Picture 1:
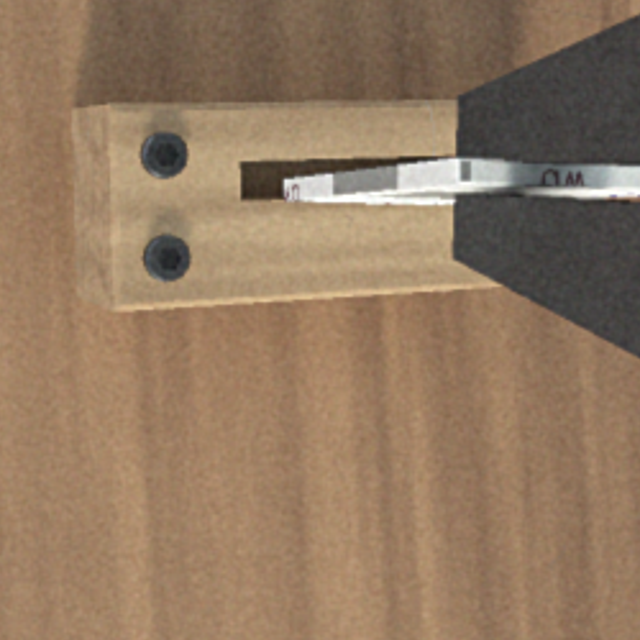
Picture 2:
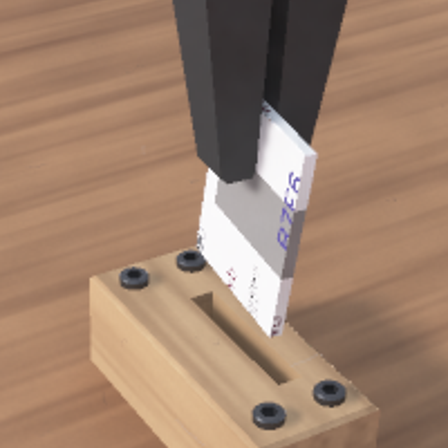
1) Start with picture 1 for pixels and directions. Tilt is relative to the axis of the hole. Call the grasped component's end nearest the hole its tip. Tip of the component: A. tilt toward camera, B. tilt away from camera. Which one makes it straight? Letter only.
B

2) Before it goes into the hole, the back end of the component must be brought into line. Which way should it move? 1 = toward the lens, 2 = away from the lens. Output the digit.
1

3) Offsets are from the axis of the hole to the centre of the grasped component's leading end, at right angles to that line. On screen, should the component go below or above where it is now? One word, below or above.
above

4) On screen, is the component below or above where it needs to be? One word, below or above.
below

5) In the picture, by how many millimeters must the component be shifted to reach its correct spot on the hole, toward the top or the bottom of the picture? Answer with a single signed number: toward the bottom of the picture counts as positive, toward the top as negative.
-1.5 mm

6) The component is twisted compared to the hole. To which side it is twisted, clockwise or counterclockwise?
Clockwise

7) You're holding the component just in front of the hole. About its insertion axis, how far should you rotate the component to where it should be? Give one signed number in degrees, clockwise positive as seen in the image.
-3°

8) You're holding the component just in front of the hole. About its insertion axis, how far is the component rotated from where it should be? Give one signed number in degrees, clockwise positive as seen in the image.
+3°

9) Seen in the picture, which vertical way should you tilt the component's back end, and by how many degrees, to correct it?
Down, 4°

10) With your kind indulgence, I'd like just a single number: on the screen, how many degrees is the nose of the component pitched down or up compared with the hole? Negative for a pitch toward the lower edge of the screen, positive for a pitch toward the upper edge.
-4°
